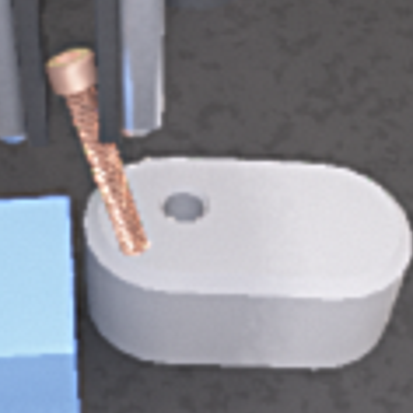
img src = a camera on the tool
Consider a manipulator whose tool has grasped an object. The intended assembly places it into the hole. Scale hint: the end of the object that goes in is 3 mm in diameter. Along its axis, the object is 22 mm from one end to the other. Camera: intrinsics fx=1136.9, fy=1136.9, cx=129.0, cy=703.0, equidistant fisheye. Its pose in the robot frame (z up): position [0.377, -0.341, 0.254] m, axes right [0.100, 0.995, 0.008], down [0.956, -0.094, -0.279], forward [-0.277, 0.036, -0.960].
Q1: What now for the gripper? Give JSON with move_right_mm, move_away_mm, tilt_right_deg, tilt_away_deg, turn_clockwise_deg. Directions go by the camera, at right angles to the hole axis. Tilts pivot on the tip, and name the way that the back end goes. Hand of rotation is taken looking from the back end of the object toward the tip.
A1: {"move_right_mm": 4.7, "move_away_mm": 8.6, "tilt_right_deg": 18, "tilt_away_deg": -22, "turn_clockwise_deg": 0}
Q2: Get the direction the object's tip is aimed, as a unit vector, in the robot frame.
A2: [0.40, 0.26, -0.88]
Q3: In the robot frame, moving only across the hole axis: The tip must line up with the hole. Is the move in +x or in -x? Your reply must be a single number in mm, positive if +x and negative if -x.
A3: -7.8
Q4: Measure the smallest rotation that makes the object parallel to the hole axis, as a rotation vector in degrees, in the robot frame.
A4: [-15, 24, 0]
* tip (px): [135, 249]
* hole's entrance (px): [184, 203]
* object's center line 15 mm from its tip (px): [90, 119]
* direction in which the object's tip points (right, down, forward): [0.29, 0.60, 0.75]
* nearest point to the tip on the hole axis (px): [185, 190]
